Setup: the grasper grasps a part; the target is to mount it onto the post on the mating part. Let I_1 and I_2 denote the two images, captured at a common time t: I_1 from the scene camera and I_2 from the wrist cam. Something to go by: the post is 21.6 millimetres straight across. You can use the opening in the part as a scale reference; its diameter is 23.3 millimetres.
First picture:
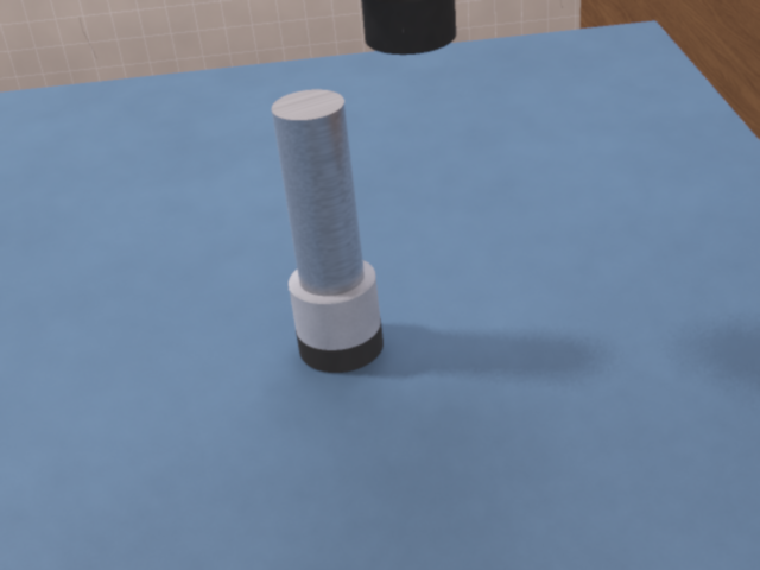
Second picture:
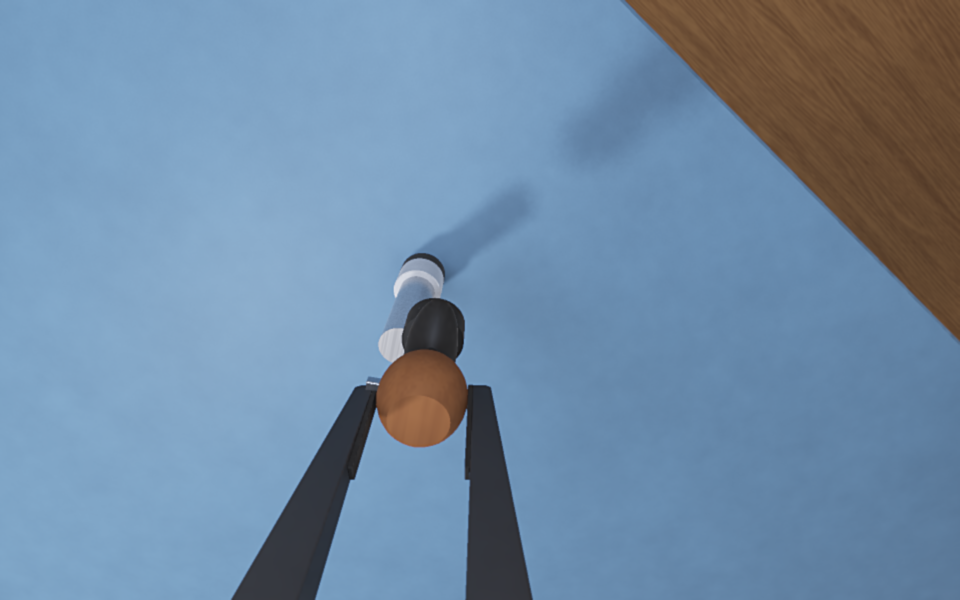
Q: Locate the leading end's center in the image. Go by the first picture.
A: (410, 37)
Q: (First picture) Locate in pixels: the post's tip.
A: (307, 104)
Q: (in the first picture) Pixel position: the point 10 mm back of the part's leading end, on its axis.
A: (408, 3)
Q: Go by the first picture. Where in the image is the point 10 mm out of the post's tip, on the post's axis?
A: (303, 72)
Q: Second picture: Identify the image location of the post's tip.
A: (400, 346)
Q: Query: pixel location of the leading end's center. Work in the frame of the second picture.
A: (435, 323)
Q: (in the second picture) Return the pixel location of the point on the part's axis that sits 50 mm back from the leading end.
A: (423, 395)
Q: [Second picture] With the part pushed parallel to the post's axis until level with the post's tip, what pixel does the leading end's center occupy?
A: (439, 305)
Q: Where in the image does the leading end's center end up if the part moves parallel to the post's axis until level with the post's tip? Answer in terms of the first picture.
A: (415, 95)
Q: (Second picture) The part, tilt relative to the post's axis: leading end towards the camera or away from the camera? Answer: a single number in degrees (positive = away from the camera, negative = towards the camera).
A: 0
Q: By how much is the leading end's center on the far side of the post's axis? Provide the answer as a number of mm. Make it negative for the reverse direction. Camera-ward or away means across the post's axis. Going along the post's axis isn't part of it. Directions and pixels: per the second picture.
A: -28.7
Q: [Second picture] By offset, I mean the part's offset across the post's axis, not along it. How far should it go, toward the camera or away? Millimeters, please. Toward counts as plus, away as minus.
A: -28.7 mm
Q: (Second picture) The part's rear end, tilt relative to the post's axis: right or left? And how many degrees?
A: Right, 1°
